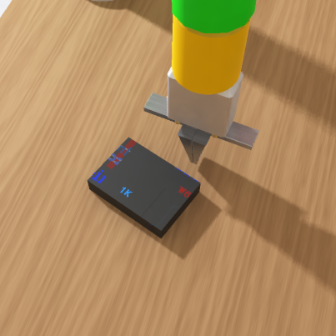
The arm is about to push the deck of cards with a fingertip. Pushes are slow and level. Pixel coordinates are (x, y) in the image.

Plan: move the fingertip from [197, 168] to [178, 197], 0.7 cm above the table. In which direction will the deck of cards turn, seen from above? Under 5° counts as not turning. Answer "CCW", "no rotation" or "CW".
CW
